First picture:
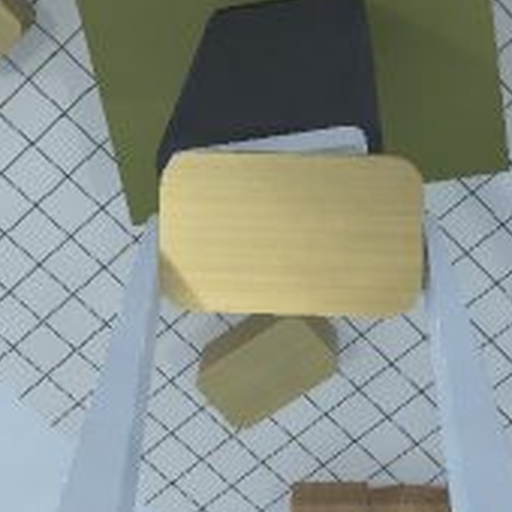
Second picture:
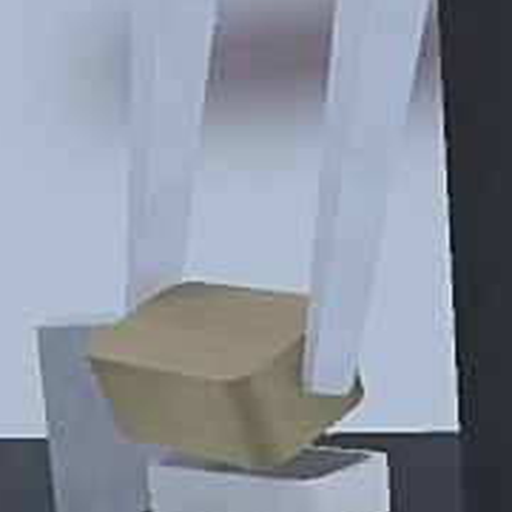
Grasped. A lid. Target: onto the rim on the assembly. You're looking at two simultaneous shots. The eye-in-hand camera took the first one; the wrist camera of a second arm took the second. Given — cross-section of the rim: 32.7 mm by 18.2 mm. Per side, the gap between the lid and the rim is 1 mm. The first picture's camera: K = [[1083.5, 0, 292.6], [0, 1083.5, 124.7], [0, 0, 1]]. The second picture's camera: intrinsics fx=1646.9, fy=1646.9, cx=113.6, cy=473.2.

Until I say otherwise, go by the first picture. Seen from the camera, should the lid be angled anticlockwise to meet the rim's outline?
Yes

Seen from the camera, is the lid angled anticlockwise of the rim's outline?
No

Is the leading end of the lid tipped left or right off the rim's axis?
Right

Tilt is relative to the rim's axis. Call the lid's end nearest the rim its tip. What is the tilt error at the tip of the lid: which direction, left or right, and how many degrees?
Right, 4°

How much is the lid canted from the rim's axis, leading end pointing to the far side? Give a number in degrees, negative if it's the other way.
+21

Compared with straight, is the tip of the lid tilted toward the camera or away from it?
The tip is tilted 21° away from the camera.

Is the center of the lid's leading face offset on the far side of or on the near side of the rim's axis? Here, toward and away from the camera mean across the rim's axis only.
Near side

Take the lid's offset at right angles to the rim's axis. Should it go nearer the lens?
No
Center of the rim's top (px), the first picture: (271, 210)
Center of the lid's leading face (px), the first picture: (297, 224)
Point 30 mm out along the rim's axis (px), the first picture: (259, 307)
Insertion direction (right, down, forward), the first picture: [0.03, -0.35, 0.93]
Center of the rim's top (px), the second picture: (264, 458)
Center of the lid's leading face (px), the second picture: (237, 413)
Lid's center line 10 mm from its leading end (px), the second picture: (216, 354)
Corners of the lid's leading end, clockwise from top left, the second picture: (107, 435), (208, 359), (378, 389), (272, 476)
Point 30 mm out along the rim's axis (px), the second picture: (248, 252)
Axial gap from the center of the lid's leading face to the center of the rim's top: 6.5 mm
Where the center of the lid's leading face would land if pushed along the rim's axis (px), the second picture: (241, 456)
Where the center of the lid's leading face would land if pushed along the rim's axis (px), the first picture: (298, 206)
